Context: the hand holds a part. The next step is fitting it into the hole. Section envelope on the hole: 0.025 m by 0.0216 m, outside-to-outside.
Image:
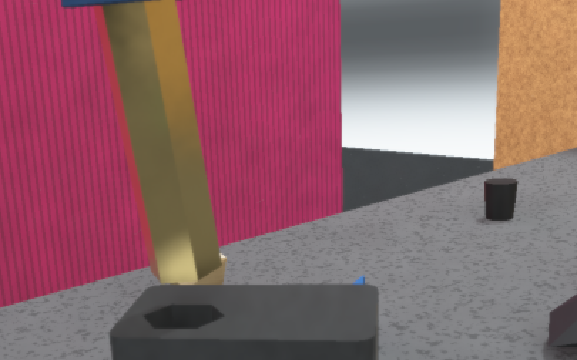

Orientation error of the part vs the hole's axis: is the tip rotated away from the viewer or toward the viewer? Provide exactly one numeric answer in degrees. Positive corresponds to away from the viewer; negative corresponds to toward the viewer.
7
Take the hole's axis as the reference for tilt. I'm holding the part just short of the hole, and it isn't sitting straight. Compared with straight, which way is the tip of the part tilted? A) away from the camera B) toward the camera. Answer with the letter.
A
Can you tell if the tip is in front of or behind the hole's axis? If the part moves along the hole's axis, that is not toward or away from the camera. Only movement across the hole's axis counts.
Behind
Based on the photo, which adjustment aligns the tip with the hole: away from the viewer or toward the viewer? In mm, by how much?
Toward, 7 mm
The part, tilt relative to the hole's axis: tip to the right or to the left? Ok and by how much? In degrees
Right, 6°
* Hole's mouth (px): [183, 315]
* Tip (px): [186, 268]
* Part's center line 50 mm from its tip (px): [153, 102]
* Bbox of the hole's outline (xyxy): [144, 304, 223, 328]
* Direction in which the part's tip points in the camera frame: [0.18, 0.88, 0.44]
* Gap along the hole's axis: 12 mm
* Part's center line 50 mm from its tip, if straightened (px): [173, 96]
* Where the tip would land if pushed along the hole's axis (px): [189, 307]
